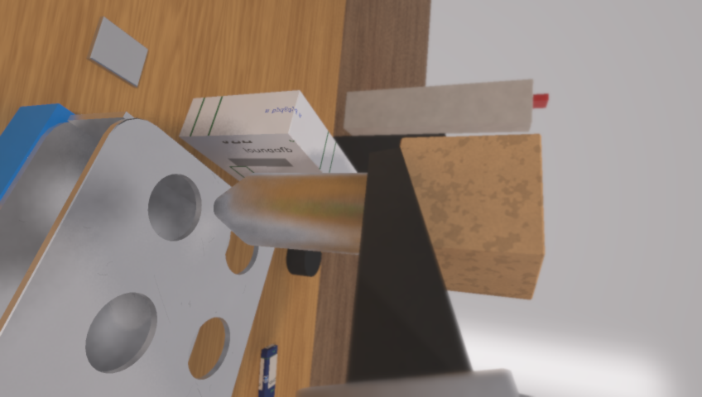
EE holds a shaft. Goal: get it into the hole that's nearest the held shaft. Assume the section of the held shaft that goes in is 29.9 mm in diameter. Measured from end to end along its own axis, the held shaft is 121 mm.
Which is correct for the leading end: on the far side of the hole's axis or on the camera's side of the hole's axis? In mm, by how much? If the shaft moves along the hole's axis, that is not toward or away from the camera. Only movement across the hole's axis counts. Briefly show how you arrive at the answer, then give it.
Leading end at [221, 207], hole at [177, 207]
Gap along the axis ≈ 30.8 mm
Pushed straight in, it lands at [167, 204]
Its miss has a component of 10.1 px towards the camera
Scale that way ≈ 1.73 px/mm
Offset = 10.1 / 1.73 = 5.8 mm
Final answer: 5.8 mm to the camera's side

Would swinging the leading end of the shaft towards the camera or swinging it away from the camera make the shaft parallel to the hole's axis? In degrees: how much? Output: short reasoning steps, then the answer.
If it were straight, the shaft would be seen about 50° from end-on
It's seen about 50° from end-on
Its rear end leans 50 - 50 = 0°
Final answer: 0 degrees

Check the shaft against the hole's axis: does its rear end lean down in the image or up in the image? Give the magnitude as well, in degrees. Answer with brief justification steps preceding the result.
Leading end at [221, 207]
50 mm back along its center line: [327, 212]
If it were straight, that would be at [327, 213]
The difference has a component of 1.3 px up in the image
At about 2.64 px/mm, that's 1.3 / 2.64 = 0.5 mm
Its rear end leans asin(0.5 / 50) = 1° that way, so its leading end points down in the image
Final answer: 1 degree up

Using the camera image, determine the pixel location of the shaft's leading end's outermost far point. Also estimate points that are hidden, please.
[229, 207]

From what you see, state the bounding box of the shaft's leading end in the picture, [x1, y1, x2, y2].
[213, 196, 229, 218]

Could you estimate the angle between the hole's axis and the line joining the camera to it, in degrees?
44

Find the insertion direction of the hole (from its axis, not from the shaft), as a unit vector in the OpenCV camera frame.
[-0.93, -0.04, 0.37]

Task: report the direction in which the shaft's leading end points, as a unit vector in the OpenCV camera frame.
[-0.93, -0.03, 0.37]
